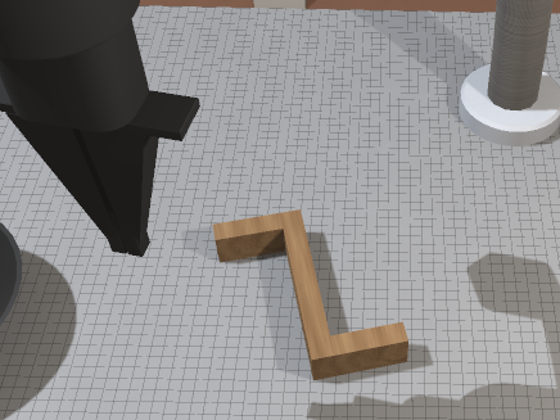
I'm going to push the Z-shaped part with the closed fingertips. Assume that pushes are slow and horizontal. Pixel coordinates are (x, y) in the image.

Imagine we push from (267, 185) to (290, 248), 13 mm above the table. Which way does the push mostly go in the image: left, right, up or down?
down

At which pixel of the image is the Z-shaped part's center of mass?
(306, 290)

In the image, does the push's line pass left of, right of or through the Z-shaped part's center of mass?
Through it

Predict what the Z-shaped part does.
It slides along with almost no turn.
